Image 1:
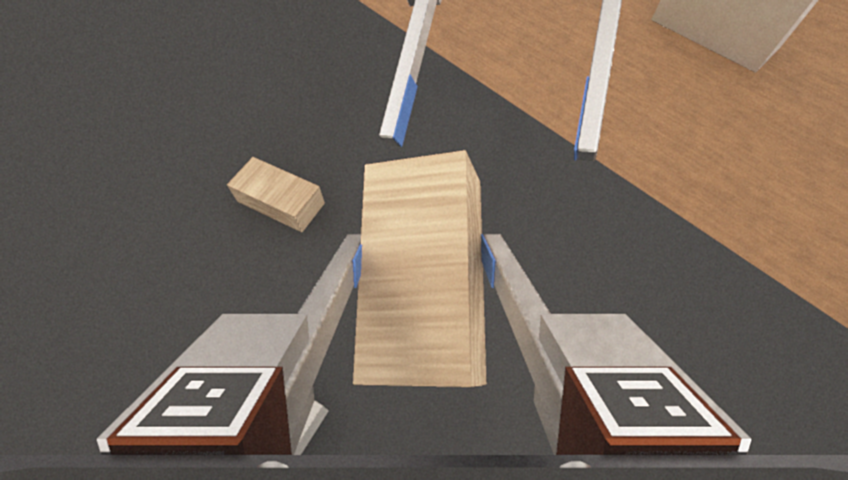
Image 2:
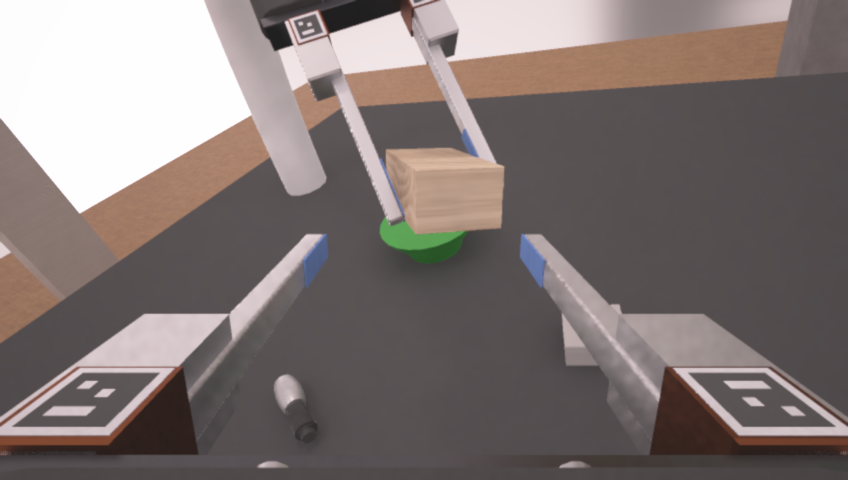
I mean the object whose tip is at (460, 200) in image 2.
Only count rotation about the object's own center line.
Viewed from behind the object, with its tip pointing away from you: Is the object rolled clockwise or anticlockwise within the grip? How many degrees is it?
anticlockwise, 18°
